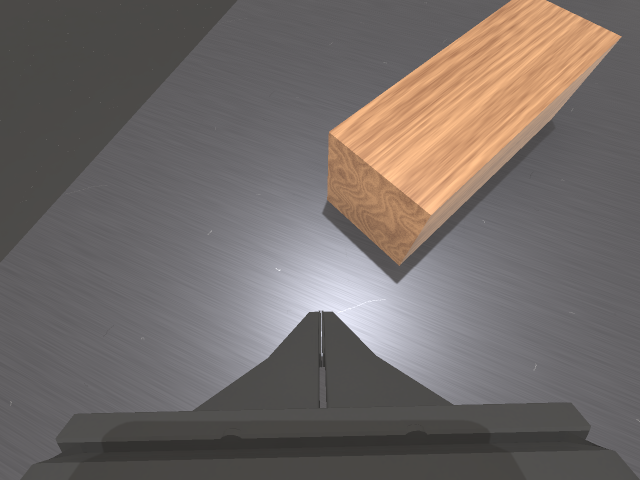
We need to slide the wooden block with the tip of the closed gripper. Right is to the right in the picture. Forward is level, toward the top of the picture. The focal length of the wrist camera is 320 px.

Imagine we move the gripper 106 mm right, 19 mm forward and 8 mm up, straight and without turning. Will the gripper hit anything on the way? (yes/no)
no

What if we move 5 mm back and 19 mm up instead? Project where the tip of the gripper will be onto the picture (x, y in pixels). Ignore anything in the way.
(320, 321)

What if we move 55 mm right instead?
(481, 316)

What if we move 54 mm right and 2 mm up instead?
(483, 315)

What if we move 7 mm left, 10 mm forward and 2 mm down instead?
(302, 291)
